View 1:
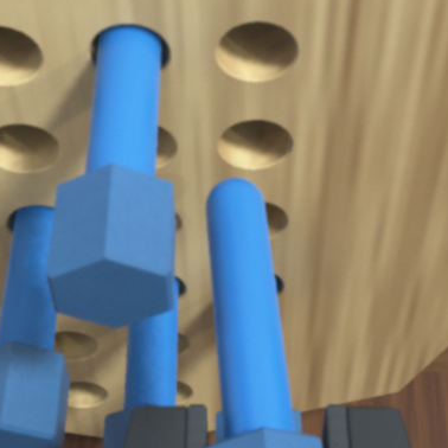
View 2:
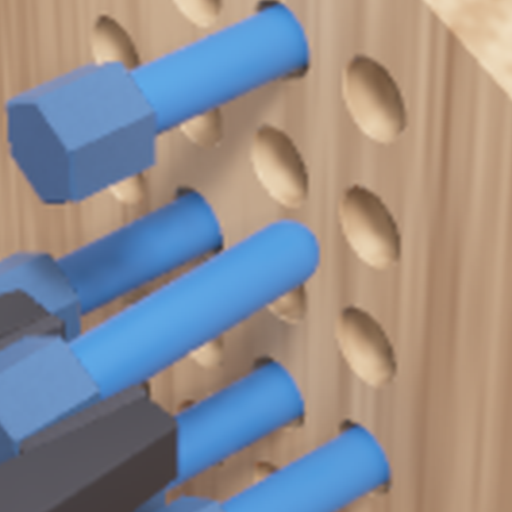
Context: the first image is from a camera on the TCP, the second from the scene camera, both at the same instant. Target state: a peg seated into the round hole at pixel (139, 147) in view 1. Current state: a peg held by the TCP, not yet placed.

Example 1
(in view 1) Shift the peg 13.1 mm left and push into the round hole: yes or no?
No. Tilt the peg's back end 4 degrees left, pivoting on its tip. Then make that move, and guide it straight in.
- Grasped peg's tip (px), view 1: (232, 184)
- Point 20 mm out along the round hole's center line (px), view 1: (132, 266)
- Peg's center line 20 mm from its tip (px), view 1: (246, 311)
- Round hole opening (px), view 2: (279, 166)
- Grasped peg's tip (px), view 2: (309, 239)
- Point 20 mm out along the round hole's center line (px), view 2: (151, 229)
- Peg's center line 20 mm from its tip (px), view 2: (186, 314)
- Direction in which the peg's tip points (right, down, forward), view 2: [0.73, -0.40, 0.56]
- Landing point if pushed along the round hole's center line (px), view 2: (350, 218)
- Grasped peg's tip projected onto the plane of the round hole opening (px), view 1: (231, 148)
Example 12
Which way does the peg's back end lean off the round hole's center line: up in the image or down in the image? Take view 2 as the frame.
Down
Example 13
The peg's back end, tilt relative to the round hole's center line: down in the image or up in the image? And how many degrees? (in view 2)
3 degrees down
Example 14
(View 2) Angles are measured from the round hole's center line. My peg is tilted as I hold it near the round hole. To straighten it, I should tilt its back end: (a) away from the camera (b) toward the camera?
a
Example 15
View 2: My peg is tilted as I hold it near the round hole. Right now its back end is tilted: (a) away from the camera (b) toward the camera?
b
